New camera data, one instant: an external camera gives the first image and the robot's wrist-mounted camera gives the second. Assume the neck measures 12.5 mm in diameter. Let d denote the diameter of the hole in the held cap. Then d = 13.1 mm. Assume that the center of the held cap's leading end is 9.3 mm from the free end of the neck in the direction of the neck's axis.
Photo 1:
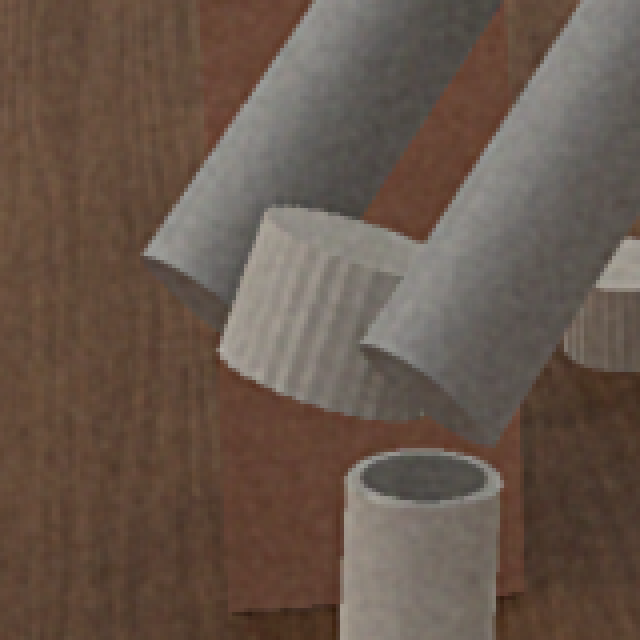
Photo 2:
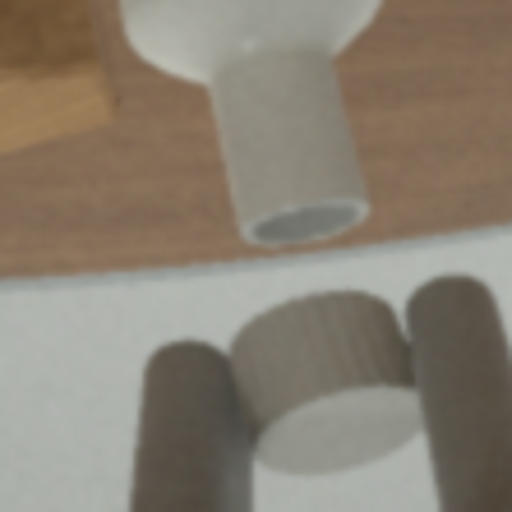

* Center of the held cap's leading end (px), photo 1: (320, 381)
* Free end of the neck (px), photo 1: (424, 477)
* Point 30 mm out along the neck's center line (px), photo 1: (440, 119)
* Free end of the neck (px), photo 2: (306, 224)
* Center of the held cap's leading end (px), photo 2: (312, 338)
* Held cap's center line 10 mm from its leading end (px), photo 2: (340, 420)
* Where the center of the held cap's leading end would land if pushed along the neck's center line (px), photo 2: (291, 254)
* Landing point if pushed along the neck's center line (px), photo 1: (316, 492)
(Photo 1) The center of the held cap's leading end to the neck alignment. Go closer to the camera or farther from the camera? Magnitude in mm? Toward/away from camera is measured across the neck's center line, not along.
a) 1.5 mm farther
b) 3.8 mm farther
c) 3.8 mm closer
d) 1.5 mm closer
b
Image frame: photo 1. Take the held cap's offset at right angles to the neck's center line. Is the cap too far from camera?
No
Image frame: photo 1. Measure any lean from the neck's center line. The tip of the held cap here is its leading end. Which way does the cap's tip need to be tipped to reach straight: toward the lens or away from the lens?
Away from the lens, by 7.0°.
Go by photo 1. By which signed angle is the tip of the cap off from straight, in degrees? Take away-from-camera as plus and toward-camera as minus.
-7.0°
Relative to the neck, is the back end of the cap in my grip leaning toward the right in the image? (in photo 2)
Yes
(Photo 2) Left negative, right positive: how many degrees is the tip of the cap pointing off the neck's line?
-4.0°
